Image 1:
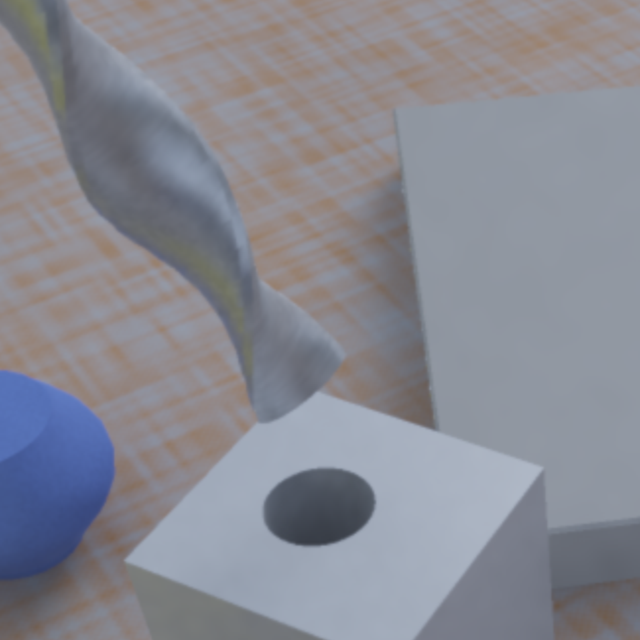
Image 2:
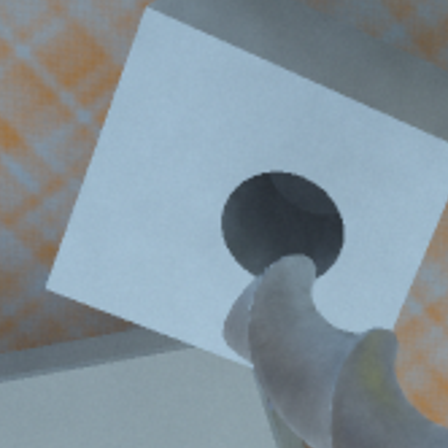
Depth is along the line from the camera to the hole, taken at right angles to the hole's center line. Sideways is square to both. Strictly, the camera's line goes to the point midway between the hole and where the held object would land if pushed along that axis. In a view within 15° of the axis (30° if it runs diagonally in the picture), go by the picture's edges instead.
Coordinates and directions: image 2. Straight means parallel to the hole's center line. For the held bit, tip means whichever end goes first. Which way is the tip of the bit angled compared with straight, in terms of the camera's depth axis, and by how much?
Away from the camera, 13°

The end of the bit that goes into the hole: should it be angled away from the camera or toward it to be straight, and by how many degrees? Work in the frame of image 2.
Toward the camera, 13°

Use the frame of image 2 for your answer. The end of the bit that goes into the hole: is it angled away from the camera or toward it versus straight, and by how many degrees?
Away from the camera, 13°

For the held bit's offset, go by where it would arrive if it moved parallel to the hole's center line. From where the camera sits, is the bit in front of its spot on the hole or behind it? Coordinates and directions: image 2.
behind

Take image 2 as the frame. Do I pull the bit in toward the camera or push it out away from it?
Pull it in toward the camera, 3.3 mm.

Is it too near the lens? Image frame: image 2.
No

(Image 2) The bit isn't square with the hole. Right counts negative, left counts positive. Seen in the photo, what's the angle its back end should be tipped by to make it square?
16°

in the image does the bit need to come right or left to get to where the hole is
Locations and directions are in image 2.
left

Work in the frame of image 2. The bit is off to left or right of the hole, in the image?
Right

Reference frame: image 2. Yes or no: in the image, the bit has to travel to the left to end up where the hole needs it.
Yes
